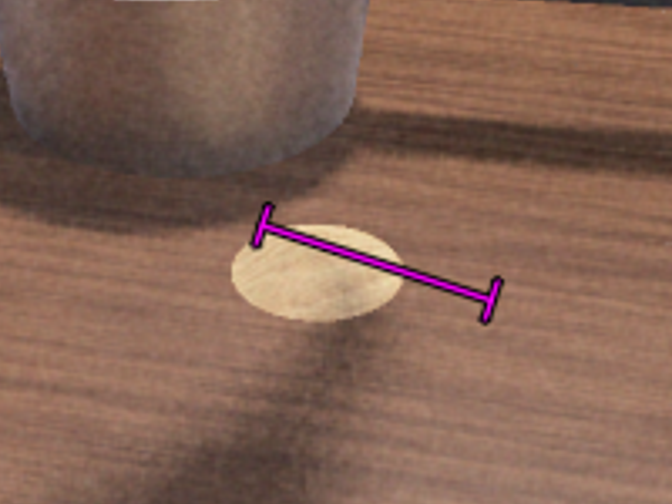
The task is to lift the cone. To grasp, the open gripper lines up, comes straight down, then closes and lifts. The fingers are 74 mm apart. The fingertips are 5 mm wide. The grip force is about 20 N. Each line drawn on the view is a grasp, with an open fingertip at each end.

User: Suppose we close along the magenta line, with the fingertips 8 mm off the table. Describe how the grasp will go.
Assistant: It slips out of the fingers as they lift.
